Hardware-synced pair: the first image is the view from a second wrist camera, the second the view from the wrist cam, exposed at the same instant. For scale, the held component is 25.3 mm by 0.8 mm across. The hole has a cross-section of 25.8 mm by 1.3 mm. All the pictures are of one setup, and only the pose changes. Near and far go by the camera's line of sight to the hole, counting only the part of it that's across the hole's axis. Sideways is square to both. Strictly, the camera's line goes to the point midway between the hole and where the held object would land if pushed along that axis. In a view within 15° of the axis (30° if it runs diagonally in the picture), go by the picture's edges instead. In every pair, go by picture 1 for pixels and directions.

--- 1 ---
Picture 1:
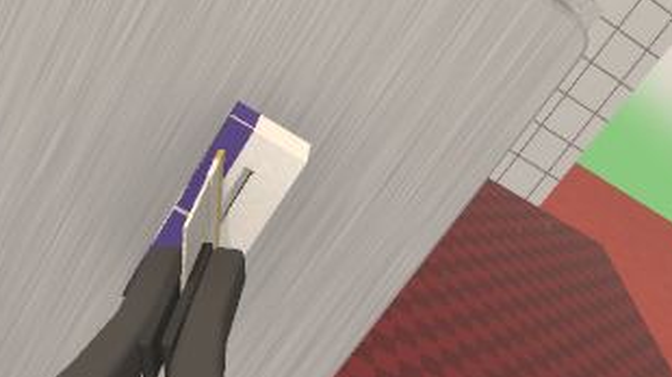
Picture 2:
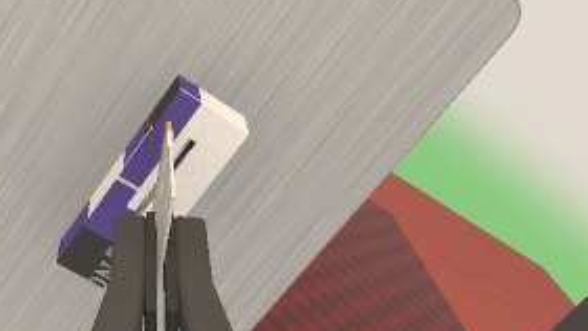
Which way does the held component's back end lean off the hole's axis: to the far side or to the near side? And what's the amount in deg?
0.0°
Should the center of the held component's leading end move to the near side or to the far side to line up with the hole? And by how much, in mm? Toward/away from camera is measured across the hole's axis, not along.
Far side, 2 mm
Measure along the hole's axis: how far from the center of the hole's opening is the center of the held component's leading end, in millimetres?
0 mm

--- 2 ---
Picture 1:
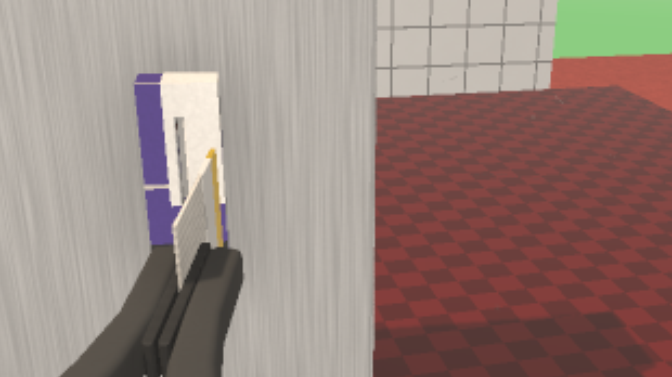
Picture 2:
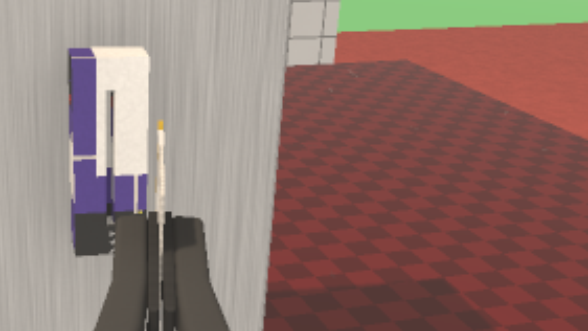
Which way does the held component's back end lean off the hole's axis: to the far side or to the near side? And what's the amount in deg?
Far side, 5.4°
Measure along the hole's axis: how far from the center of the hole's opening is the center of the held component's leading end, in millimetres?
15 mm
